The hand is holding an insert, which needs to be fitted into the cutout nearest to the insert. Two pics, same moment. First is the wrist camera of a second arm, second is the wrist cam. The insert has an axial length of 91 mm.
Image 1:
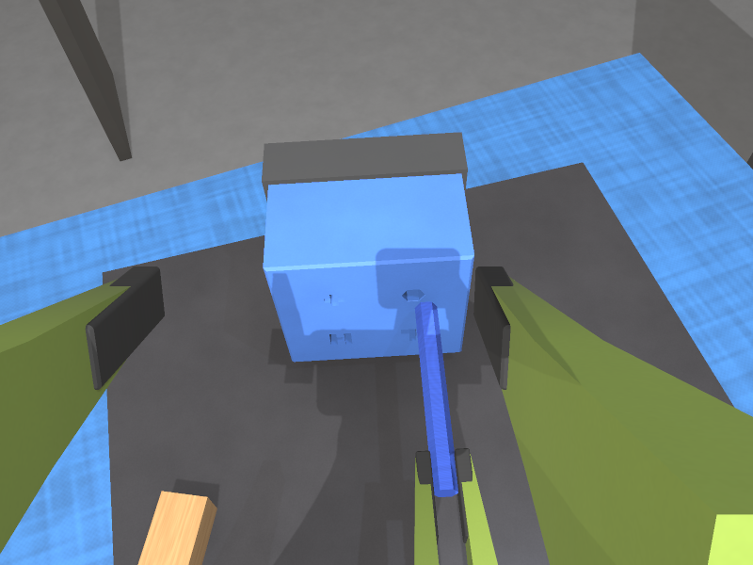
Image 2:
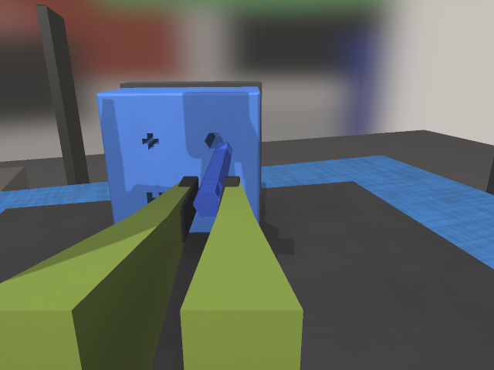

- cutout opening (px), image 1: x=413, y=295
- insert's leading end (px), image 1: x=425, y=307
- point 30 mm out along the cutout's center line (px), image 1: x=418, y=349
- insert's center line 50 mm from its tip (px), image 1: x=436, y=401
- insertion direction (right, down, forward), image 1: [-0.05, -0.82, 0.56]
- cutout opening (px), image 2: x=214, y=141
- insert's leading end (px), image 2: x=223, y=150
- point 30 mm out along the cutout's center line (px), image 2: x=208, y=153
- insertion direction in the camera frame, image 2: [0.00, -0.32, 0.95]
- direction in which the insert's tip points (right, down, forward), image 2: [0.00, -0.31, 0.95]
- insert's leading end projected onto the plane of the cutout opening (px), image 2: x=223, y=148
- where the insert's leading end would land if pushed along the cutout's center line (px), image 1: x=425, y=299
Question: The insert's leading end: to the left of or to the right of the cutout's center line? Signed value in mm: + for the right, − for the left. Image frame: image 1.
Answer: +5.6
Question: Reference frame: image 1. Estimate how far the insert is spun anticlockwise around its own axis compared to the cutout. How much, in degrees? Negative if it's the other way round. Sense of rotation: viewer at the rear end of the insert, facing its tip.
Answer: 0
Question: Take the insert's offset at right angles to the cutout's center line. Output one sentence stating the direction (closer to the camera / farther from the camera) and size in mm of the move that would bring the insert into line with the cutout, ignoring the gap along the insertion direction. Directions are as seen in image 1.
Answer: Move it 4.9 mm closer to the camera.
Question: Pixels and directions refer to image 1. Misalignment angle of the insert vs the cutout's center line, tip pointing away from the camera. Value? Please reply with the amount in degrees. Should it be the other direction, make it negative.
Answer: +1
